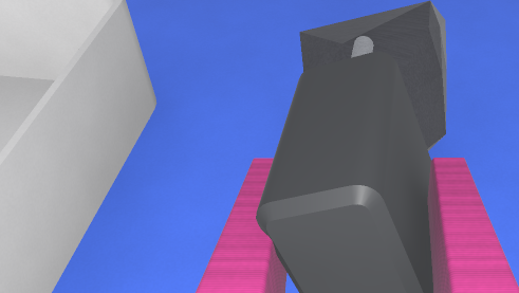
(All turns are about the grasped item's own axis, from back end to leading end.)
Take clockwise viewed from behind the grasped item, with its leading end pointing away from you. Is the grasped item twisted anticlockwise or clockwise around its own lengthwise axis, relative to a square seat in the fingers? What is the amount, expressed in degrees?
19° anticlockwise
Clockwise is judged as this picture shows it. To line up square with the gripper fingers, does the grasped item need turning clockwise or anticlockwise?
Clockwise
